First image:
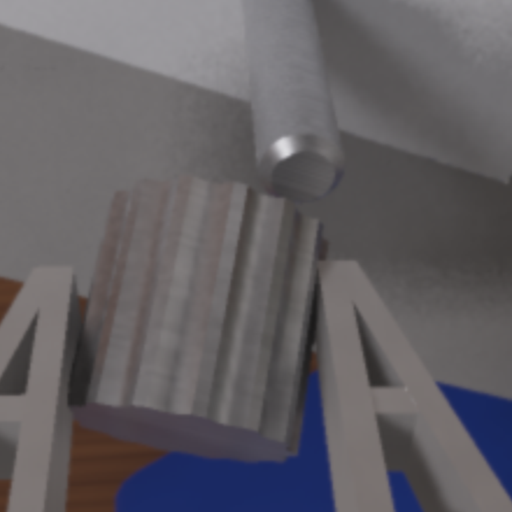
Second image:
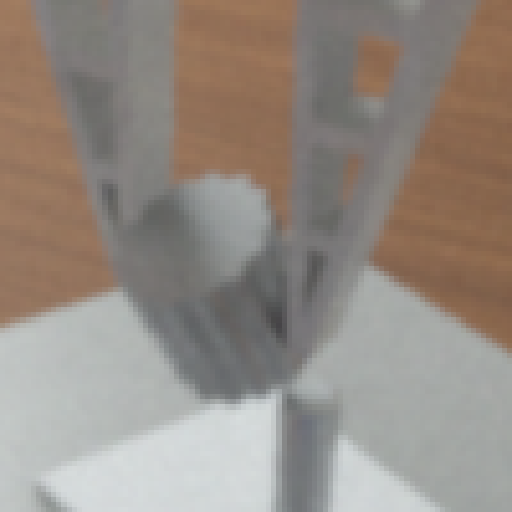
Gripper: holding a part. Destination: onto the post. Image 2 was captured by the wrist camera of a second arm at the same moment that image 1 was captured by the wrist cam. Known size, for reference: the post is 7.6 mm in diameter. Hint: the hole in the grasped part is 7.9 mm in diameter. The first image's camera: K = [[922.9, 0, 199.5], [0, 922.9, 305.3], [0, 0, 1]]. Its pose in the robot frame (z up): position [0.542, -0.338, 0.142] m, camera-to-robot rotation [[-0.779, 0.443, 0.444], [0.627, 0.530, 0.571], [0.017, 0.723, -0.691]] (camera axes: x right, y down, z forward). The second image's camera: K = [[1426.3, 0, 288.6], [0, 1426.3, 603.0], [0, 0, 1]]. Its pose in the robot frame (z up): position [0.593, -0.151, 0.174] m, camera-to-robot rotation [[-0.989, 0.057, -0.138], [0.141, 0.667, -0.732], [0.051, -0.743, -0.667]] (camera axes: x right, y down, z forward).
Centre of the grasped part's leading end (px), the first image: (217, 227)
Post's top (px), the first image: (302, 177)
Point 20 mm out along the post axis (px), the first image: (329, 352)
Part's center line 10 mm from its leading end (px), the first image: (196, 340)
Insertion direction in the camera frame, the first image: [-0.02, -0.72, 0.69]
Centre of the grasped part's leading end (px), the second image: (250, 342)
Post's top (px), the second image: (310, 388)
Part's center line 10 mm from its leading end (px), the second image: (218, 286)
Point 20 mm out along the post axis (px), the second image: (321, 235)
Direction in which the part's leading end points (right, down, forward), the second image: [0.34, 0.49, 0.80]
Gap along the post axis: 5 mm
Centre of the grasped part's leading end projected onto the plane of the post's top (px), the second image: (249, 375)
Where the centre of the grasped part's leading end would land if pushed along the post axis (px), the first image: (216, 193)
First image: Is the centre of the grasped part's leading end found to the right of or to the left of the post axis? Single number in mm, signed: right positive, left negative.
-8
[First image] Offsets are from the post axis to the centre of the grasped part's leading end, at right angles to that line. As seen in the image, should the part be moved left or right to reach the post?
Right
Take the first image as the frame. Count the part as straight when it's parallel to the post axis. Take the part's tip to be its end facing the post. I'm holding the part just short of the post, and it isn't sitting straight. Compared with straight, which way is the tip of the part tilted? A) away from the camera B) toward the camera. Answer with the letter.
B
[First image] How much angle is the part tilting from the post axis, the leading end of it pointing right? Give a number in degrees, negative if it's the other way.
14
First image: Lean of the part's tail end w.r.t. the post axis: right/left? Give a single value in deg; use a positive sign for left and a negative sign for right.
14
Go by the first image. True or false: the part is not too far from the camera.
False
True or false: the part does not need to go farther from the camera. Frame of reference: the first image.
True
